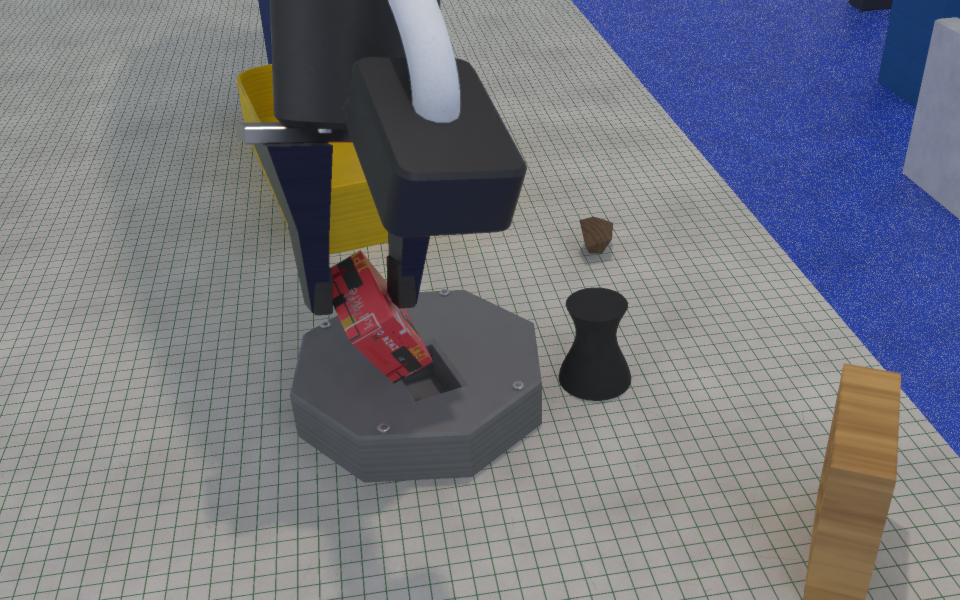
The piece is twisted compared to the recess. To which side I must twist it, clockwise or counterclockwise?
Counterclockwise
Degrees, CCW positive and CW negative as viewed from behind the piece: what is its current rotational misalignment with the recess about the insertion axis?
-2.7°
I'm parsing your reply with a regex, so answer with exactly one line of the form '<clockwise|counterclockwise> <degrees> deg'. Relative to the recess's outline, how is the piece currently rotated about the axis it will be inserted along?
clockwise 2.7 deg
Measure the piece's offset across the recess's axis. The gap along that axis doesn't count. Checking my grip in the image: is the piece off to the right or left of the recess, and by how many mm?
Left, 10.0 mm
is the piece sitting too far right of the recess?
no
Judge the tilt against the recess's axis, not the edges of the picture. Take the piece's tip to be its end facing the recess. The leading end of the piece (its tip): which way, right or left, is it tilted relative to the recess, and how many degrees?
Right, 16.1°
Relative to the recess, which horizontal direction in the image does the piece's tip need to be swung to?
Left
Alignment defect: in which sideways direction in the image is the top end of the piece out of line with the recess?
Left
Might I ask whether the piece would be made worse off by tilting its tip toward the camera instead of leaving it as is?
No
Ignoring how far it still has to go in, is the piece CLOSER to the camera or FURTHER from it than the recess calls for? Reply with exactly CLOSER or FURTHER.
CLOSER
